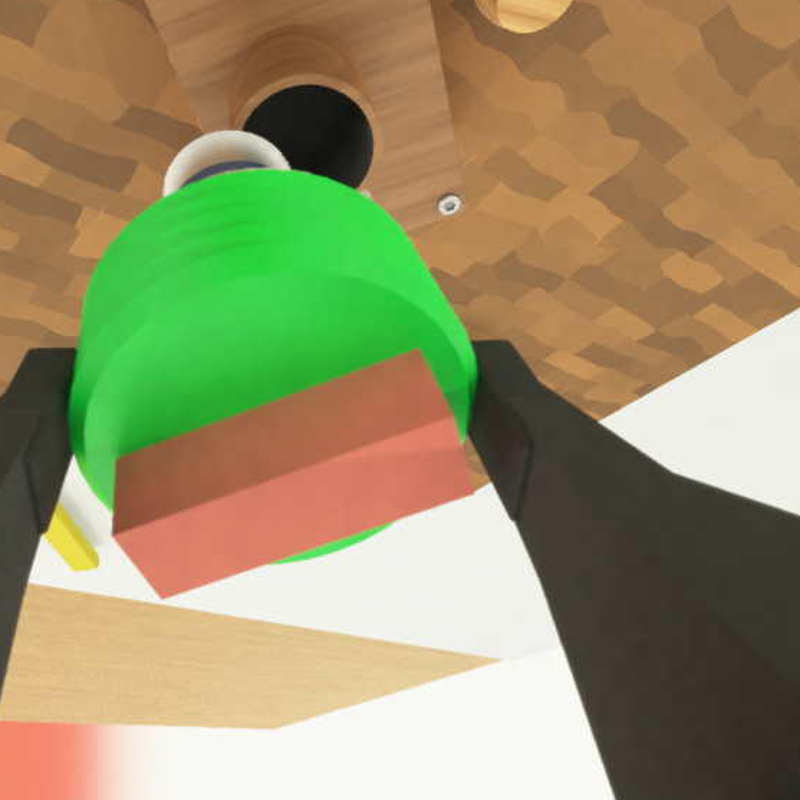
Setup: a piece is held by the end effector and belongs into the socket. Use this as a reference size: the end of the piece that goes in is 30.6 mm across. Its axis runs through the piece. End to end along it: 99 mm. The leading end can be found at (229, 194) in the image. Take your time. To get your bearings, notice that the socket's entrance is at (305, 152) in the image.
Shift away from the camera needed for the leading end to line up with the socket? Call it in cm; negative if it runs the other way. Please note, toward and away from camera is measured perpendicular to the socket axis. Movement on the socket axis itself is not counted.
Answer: -0.7

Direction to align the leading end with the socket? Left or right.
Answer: right

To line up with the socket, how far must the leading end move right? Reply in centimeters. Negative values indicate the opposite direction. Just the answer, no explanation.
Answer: +1.8

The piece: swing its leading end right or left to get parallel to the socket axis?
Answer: right

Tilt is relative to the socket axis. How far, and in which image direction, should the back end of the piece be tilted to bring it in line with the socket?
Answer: 6° to the left

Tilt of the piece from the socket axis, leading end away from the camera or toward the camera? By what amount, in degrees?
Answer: away, 5°

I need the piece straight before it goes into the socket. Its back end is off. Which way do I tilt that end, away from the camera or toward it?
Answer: Away from the camera.

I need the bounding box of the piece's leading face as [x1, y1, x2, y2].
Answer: [166, 131, 291, 250]

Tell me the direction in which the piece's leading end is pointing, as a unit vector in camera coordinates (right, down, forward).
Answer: [-0.13, -0.60, 0.79]

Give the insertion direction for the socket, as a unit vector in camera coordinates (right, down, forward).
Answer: [-0.04, -0.67, 0.74]

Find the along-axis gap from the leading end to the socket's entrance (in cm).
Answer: 0.2 cm

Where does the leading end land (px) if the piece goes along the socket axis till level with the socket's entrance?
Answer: (229, 189)

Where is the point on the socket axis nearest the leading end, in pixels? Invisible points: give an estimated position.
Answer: (306, 157)
